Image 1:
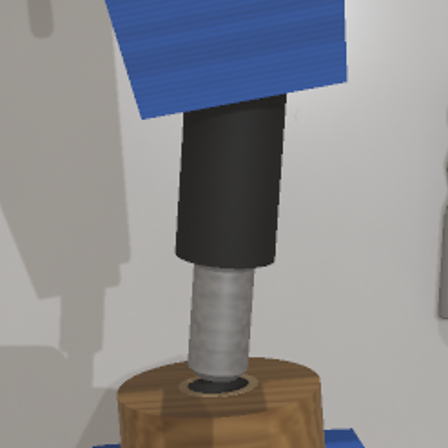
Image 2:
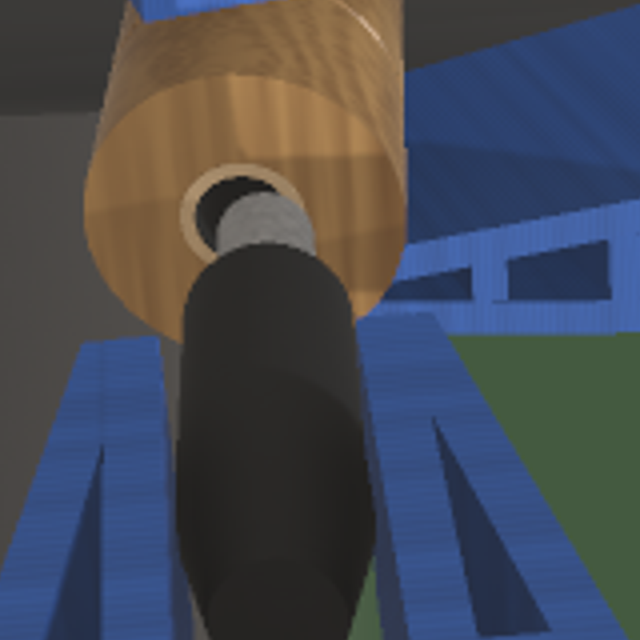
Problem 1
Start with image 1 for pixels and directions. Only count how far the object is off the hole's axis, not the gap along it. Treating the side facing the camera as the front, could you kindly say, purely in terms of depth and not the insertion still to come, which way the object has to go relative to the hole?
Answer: Toward the back
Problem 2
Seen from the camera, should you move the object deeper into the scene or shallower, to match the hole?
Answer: Deeper
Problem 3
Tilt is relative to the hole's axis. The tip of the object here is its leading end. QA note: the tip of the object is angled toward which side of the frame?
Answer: Left
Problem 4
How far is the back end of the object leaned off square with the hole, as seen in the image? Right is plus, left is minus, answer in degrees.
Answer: 8°
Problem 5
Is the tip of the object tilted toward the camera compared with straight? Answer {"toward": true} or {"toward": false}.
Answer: {"toward": false}
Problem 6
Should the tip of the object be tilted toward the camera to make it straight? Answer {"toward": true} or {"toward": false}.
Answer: {"toward": true}
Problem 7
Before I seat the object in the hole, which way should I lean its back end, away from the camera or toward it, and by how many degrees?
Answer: Away from the camera, by 4 degrees.
